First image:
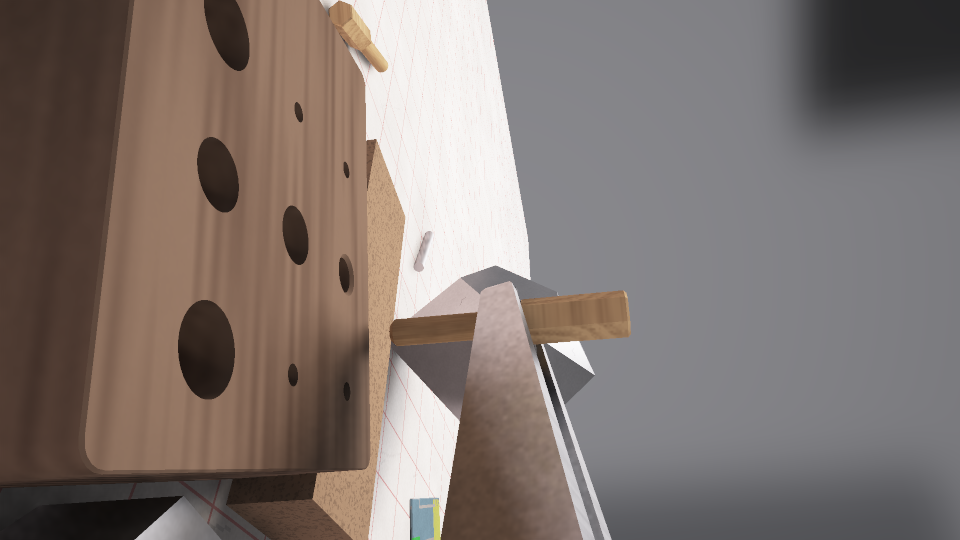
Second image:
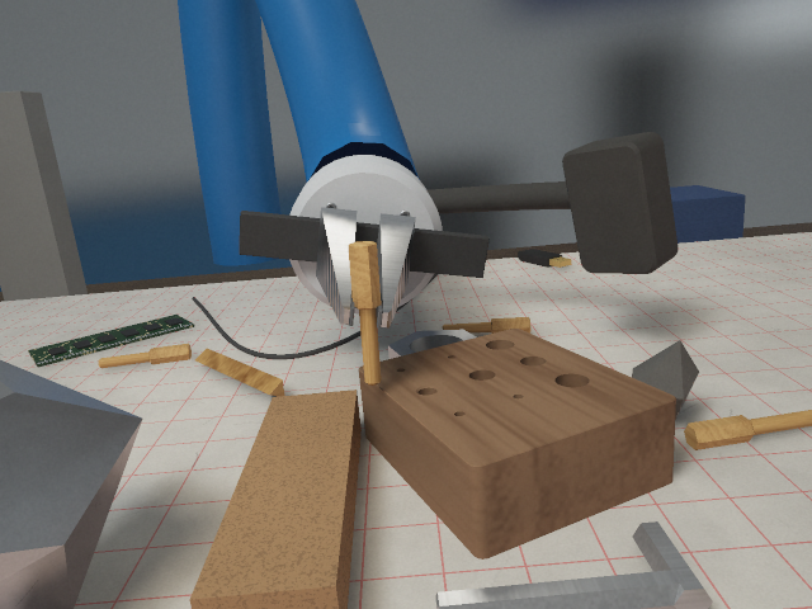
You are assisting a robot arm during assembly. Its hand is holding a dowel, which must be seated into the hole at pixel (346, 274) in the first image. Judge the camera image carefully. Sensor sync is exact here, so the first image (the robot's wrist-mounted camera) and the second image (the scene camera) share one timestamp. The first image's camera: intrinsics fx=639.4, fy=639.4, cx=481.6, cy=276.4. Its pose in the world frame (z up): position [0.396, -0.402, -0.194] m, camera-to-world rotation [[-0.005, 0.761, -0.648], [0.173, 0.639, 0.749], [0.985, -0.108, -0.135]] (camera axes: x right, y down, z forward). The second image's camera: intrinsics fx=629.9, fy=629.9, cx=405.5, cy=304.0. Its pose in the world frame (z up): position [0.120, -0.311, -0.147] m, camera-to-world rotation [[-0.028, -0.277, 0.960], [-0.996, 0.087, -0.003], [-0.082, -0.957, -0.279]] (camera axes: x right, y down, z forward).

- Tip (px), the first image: [392, 333]
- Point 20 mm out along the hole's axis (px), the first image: [450, 263]
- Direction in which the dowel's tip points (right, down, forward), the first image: [-0.98, 0.10, 0.18]
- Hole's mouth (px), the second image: [427, 390]
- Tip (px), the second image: [373, 383]
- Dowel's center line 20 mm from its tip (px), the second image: [368, 327]
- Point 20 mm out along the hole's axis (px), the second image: [423, 334]
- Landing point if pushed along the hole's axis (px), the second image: [374, 393]
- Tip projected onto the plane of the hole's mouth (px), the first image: [374, 334]
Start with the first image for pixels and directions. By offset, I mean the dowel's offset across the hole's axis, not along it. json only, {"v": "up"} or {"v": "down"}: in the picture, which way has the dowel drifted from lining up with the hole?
{"v": "down"}
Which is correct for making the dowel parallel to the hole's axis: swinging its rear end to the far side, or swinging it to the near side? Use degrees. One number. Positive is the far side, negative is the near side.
2
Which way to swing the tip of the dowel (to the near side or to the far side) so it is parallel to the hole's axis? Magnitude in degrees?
Near side, 2°
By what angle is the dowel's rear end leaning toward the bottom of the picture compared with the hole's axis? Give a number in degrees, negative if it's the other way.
1
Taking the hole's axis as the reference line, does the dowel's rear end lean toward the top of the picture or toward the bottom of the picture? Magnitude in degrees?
Down, 1°
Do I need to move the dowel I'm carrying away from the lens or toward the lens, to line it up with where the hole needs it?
I need to move it toward the lens.
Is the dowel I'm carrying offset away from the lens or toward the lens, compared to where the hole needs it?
It's offset away from the lens.
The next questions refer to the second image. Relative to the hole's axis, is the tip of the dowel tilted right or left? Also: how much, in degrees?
Left, 1°
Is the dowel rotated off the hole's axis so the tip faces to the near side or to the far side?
Near side
